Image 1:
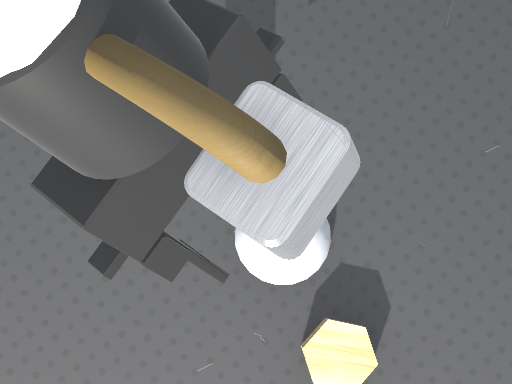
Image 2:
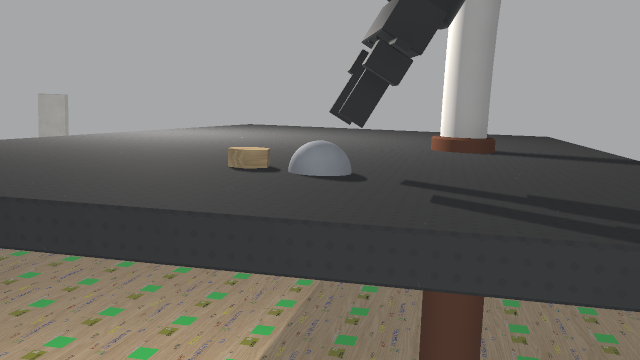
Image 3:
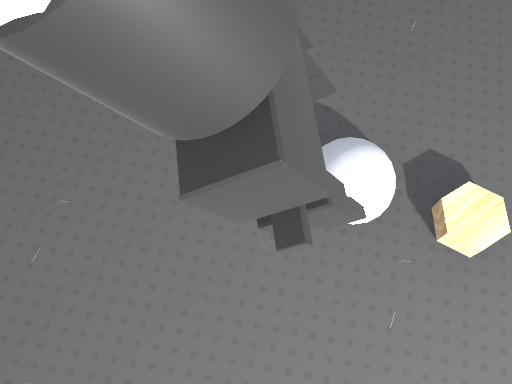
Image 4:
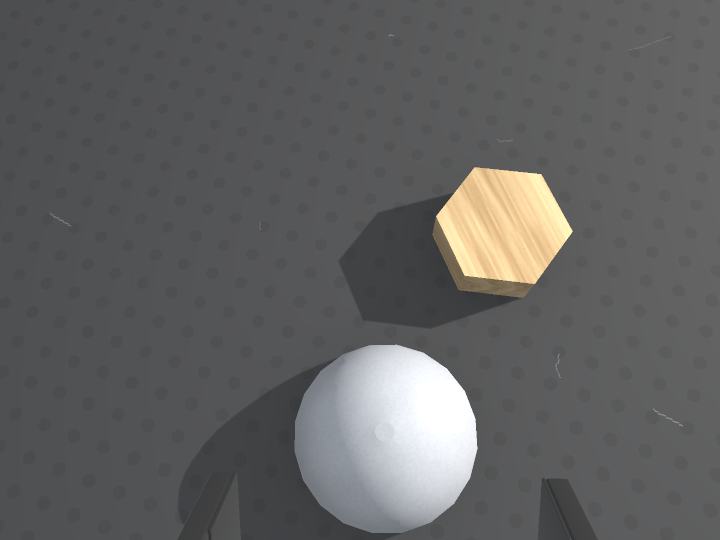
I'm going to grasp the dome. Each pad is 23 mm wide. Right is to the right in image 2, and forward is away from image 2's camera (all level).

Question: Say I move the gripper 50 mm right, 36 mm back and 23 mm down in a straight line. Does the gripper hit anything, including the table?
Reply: No
